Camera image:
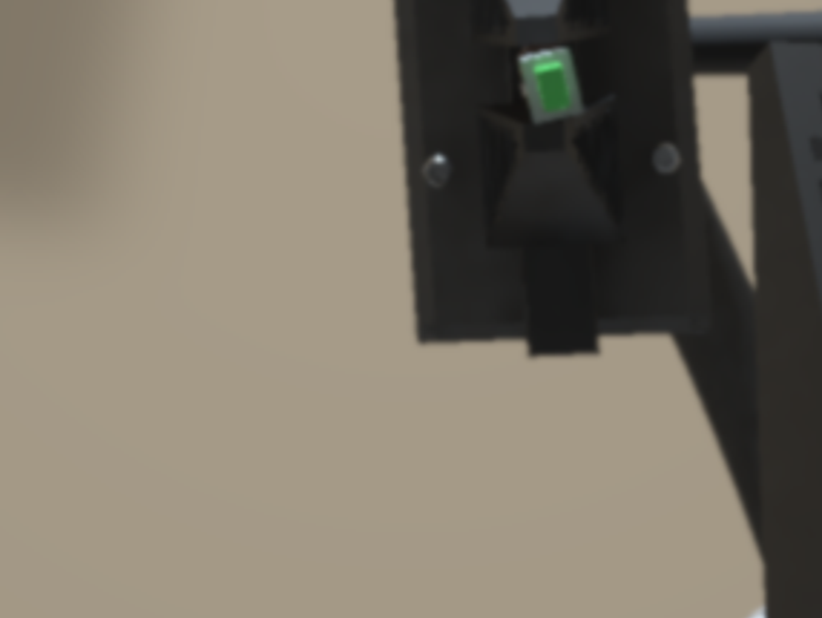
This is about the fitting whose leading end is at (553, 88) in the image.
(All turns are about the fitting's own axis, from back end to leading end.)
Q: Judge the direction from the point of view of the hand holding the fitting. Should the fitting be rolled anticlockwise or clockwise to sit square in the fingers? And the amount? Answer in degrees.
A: 9.1 deg anticlockwise
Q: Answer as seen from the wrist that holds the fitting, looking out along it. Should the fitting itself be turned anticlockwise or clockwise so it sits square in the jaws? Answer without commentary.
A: Anticlockwise
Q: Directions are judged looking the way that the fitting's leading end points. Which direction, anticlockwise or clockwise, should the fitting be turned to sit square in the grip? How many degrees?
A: 9.1 deg anticlockwise
